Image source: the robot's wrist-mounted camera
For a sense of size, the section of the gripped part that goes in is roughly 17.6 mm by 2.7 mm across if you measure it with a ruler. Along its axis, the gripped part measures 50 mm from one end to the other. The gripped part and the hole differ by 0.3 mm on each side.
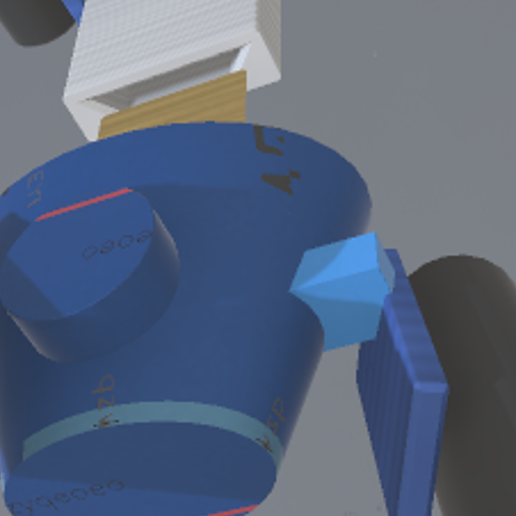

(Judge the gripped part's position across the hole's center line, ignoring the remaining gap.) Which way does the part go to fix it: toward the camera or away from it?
Away from the camera, 1.9 mm.
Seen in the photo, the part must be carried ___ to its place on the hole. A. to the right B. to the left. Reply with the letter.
B
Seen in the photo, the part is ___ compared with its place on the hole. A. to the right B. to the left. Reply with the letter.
A
